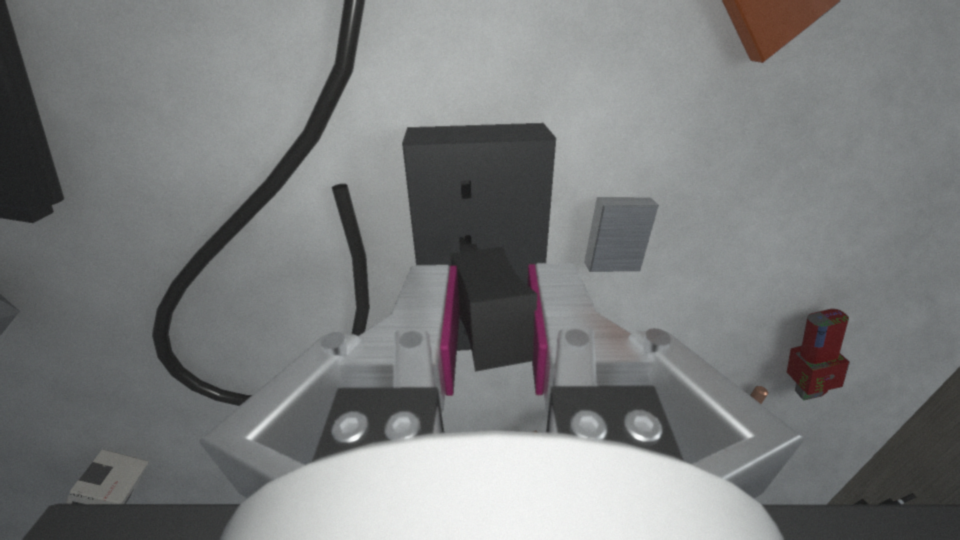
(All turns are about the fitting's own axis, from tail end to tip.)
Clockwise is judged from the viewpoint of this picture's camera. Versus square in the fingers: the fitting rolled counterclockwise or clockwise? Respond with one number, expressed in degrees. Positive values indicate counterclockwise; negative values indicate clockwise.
1

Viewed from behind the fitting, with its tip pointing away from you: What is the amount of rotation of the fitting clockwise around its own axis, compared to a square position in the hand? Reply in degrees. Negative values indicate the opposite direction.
-1

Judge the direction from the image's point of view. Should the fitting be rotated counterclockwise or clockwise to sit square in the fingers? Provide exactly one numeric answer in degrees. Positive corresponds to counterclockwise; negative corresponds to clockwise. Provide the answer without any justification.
-1
